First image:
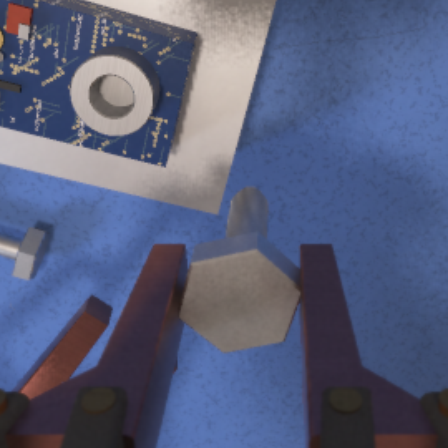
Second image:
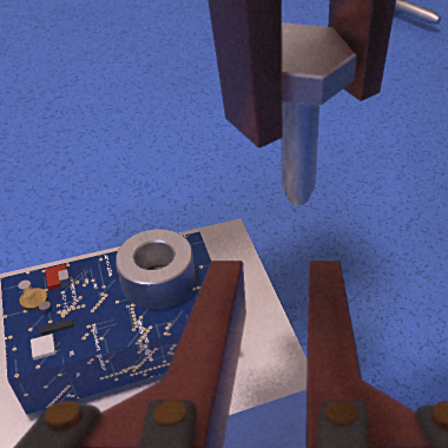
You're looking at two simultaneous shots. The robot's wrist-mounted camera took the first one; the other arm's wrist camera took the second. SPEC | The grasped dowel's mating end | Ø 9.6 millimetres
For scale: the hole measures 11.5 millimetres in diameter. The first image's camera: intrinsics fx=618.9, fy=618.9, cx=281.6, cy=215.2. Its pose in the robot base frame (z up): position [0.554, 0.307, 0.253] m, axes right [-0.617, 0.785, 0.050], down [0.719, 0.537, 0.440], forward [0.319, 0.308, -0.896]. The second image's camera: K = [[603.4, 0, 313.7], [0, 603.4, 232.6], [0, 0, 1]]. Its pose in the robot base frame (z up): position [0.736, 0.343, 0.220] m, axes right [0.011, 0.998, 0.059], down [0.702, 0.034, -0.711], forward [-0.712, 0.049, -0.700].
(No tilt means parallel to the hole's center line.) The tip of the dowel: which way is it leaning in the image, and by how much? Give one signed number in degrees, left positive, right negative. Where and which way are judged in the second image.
-2°
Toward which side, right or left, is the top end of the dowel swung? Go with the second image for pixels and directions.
left
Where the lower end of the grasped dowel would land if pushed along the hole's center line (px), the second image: [295, 245]
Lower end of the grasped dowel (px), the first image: [250, 196]
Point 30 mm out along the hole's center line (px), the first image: [85, 132]
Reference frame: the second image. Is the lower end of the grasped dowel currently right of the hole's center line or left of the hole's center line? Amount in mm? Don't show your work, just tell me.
Right, 42 mm
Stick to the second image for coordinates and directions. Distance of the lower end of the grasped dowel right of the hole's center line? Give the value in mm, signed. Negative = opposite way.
42
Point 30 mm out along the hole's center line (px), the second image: [139, 176]
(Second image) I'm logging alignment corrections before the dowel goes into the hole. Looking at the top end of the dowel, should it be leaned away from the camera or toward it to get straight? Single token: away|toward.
away
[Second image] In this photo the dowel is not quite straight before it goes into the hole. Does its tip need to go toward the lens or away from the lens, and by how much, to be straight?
Toward the lens, 3°
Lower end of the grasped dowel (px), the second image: [298, 198]
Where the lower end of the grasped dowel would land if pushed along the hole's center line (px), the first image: [250, 168]
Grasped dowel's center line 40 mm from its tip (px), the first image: [241, 283]
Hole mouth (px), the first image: [112, 97]
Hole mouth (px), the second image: [154, 254]
